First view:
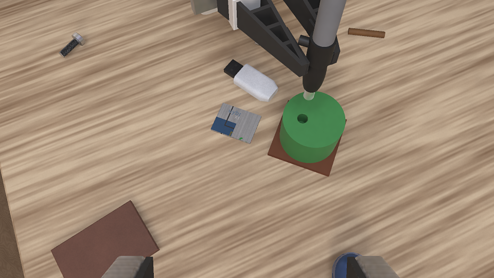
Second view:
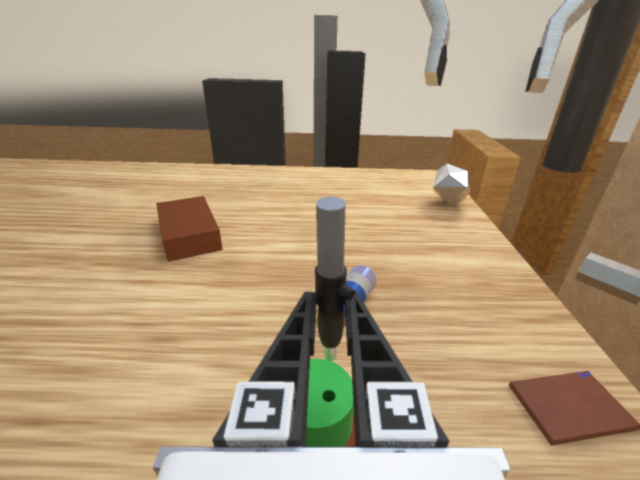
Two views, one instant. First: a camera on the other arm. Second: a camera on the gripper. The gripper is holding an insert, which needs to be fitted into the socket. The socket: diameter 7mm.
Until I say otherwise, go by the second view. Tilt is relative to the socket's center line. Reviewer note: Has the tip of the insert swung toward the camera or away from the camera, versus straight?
The tip has swung 3° away from the camera.

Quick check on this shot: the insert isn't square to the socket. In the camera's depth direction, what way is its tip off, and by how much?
Away from the camera, 3°

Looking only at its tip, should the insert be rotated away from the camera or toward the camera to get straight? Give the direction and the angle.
Toward the camera, 3°

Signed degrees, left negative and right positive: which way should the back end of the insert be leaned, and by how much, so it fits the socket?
+2°

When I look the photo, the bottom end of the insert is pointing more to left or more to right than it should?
right
